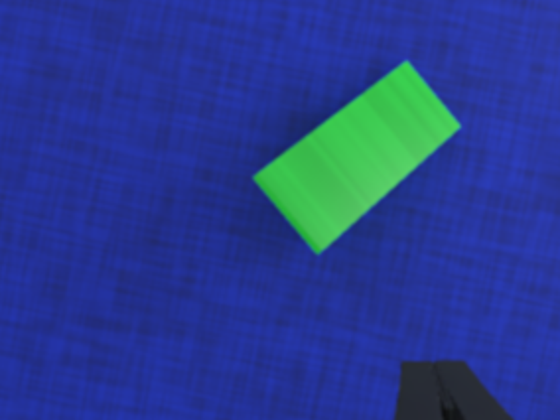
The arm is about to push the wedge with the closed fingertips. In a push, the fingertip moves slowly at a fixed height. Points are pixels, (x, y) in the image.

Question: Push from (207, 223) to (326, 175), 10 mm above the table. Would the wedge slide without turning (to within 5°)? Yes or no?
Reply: Yes
